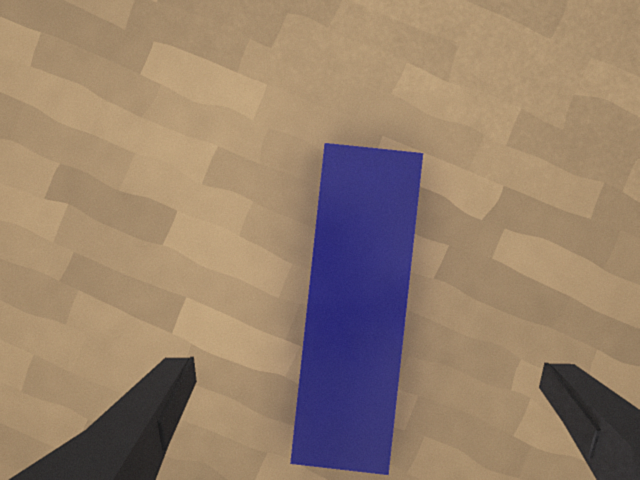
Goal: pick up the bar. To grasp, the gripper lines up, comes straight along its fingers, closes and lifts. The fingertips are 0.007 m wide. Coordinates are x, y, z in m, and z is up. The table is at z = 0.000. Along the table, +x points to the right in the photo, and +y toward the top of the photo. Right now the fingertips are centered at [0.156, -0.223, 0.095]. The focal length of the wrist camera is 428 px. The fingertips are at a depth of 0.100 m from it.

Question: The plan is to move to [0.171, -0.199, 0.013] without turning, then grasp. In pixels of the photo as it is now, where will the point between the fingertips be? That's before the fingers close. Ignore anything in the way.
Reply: [382, 254]

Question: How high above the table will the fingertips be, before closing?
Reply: 0.013 m

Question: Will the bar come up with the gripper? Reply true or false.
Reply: true
